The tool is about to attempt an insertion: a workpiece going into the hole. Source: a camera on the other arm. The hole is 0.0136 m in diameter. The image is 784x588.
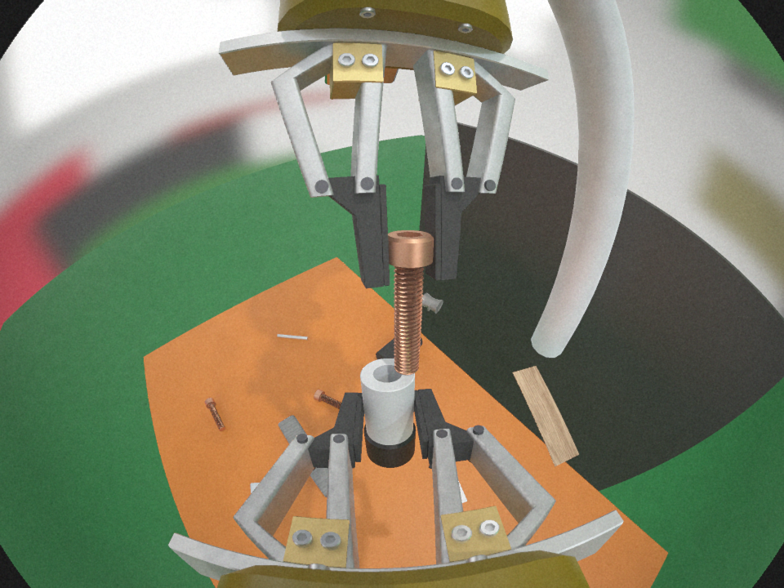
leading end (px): (406, 367)
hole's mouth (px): (387, 373)
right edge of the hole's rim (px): (402, 373)
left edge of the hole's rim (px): (373, 373)
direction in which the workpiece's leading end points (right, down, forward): [0.01, 0.90, 0.44]
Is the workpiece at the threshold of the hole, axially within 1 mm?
yes
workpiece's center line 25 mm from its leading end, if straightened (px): (406, 321)
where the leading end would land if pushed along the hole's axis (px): (406, 368)
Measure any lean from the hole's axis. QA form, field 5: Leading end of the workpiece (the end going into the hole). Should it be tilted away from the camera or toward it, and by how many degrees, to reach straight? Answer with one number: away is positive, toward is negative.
-2°
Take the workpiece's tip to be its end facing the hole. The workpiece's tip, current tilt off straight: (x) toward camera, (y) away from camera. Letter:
y
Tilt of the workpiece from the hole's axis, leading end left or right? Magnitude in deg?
1° left
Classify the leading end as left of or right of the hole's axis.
right
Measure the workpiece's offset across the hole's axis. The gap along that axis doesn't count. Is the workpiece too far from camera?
Yes
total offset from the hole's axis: 9.7 mm
